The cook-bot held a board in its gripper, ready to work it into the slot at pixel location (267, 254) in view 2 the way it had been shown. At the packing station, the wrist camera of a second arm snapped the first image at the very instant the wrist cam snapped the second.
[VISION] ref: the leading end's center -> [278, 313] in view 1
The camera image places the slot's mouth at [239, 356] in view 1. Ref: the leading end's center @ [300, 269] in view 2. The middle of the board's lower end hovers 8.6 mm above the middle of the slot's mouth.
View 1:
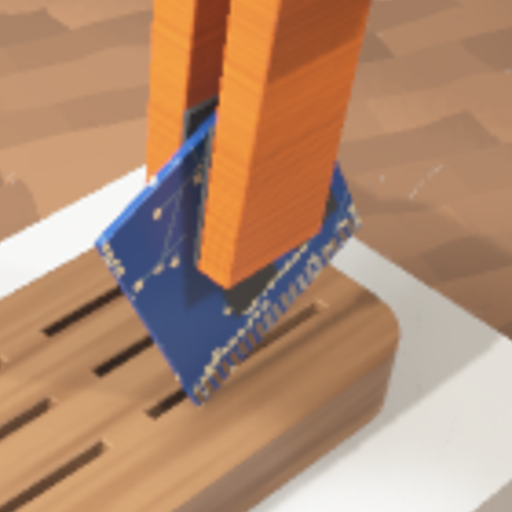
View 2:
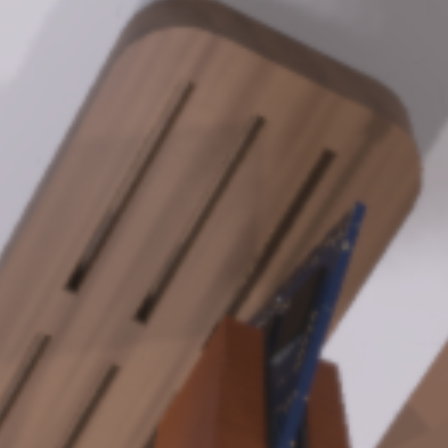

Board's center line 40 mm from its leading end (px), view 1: [202, 157]
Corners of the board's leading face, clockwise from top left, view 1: [354, 221], [361, 226], [200, 408], [193, 403]
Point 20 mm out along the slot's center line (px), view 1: [253, 259]
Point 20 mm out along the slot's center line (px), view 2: [269, 330]
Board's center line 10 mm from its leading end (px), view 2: [281, 324]
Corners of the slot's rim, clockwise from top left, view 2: [324, 148], [336, 154], [213, 354], [201, 349]
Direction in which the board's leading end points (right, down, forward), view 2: [0.28, -0.60, 0.75]
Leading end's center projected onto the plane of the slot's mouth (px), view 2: [298, 239]
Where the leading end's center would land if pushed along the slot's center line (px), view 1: [272, 353]

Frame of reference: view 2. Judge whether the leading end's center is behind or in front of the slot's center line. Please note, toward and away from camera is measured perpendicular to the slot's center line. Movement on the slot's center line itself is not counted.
In front

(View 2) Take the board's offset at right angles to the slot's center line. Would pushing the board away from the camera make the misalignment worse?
No

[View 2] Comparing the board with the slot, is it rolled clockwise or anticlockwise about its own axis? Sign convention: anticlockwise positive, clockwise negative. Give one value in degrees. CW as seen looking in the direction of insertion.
0

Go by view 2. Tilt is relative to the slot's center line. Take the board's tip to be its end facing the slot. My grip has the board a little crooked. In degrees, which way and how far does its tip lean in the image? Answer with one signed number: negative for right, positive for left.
-18°

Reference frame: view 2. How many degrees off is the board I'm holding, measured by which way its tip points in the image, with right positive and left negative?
18°

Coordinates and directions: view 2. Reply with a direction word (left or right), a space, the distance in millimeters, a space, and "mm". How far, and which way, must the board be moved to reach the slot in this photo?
left 4.9 mm

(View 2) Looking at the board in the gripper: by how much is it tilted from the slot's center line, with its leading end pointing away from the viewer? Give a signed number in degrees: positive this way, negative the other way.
-20

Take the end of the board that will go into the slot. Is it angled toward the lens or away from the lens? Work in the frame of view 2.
Toward the lens
